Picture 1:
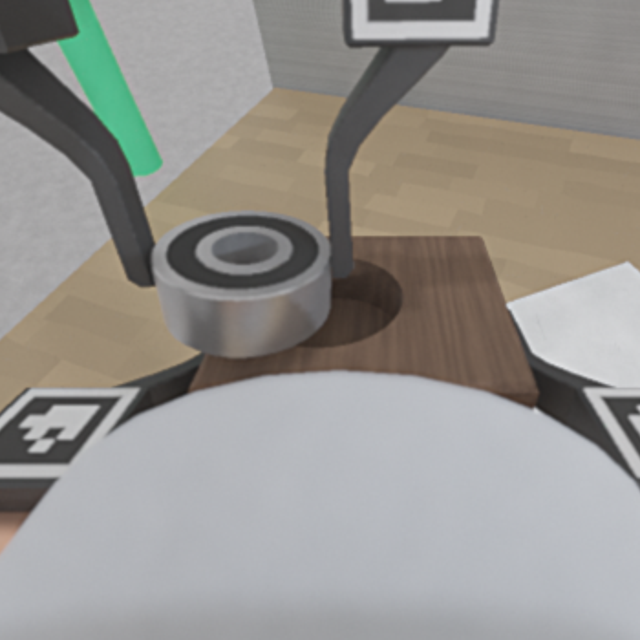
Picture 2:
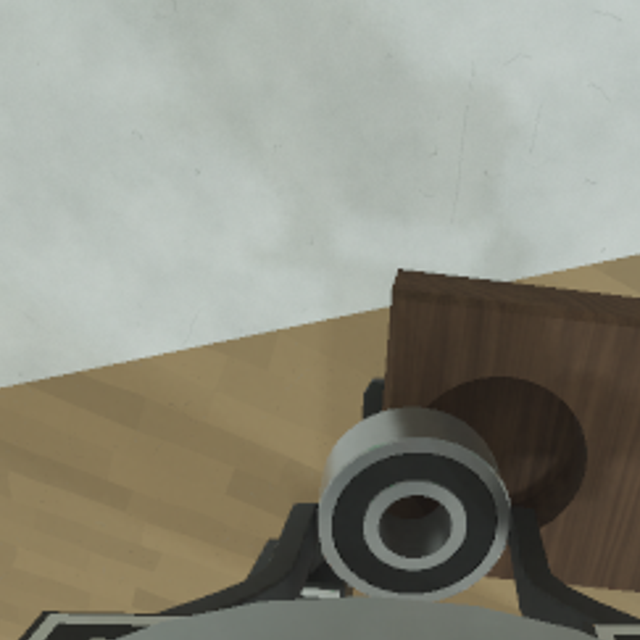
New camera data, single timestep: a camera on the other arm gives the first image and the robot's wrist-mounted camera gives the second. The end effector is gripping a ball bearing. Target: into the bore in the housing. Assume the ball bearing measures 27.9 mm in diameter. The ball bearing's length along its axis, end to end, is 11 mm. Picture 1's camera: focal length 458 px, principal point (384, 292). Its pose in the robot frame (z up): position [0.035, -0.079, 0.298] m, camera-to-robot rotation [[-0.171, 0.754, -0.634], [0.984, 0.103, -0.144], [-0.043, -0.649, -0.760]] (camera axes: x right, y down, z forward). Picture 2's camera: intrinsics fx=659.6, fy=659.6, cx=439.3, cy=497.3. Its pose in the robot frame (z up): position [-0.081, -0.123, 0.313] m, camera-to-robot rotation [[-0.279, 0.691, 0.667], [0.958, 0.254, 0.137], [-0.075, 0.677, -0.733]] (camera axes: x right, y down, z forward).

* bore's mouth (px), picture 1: (326, 296)
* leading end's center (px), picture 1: (250, 302)
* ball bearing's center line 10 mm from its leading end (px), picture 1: (245, 253)
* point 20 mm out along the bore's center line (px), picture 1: (318, 196)
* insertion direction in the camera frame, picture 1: [0.00, 0.81, 0.58]
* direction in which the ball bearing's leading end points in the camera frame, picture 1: [-0.10, 0.81, 0.57]
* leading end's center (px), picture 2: (410, 490)
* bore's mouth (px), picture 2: (495, 463)
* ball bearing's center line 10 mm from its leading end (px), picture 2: (415, 523)
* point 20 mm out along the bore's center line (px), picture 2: (506, 531)
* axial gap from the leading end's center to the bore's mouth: 2.4 mm
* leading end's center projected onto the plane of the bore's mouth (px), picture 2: (411, 483)
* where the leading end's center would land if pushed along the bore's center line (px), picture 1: (252, 312)
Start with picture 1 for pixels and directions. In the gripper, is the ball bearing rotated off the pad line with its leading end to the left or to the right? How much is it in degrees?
left, 6°
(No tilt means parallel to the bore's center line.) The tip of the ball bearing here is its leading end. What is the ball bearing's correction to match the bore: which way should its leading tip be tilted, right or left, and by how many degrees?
Right, 6 degrees
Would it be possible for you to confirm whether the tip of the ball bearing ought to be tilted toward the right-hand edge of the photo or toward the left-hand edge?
It ought to be tilted toward the right-hand edge.
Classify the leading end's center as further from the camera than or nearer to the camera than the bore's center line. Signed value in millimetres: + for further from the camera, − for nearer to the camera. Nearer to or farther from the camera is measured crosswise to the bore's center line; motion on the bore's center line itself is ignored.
-1.7
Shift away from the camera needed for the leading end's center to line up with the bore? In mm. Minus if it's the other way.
1.7
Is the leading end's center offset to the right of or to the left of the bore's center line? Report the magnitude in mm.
left, 13.7 mm
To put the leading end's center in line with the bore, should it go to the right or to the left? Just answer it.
right
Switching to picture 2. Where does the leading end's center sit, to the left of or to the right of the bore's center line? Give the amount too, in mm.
left, 13.4 mm
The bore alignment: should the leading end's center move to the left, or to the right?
right
